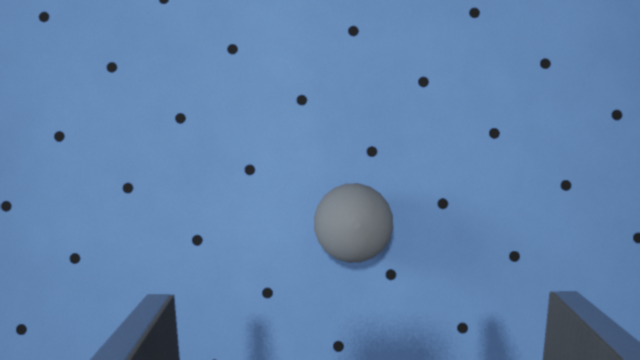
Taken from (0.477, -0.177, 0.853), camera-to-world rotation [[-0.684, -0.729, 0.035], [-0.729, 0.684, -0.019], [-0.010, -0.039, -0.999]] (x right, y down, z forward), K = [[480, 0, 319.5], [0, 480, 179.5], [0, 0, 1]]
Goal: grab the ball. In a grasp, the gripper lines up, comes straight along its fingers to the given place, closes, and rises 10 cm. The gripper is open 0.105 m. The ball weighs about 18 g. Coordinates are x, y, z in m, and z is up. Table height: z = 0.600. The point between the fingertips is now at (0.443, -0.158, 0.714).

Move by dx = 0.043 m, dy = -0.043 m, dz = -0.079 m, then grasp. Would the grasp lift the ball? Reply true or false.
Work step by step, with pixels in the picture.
Open fingertips: (235, 149) and (466, 147)
Their height above the table: 0.035 m
Way in: clear.
Between the pads: nothing. They close 0.008 m to the side of it.
Answer: false

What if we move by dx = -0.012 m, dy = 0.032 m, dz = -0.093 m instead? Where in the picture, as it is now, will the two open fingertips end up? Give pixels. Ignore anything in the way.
(204, 344) and (424, 343)

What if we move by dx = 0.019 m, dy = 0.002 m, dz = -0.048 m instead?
(177, 265) and (448, 263)

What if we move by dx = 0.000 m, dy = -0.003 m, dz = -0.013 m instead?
(196, 314) and (531, 312)

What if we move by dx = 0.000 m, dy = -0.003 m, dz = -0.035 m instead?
(214, 299) and (506, 297)

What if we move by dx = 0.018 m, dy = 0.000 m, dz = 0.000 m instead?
(135, 286) and (500, 283)
